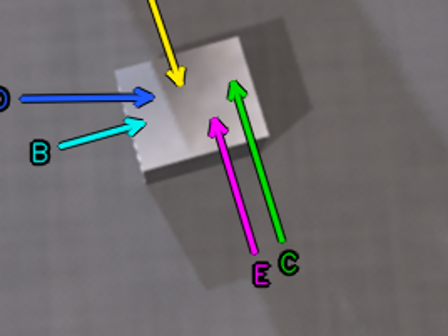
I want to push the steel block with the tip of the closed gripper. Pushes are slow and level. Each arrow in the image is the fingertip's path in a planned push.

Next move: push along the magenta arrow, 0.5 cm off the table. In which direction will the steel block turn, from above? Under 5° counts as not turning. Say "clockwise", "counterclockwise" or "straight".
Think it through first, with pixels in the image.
The push goes from [254, 252] to [214, 120].
In the image, it goes mostly up.
The center of mass is at [190, 113]. Projected to the push's height, it's at [190, 118].
The push's line passes right of the center of mass.
Pushing up, right of the center of mass, turns it counterclockwise.
Answer: counterclockwise
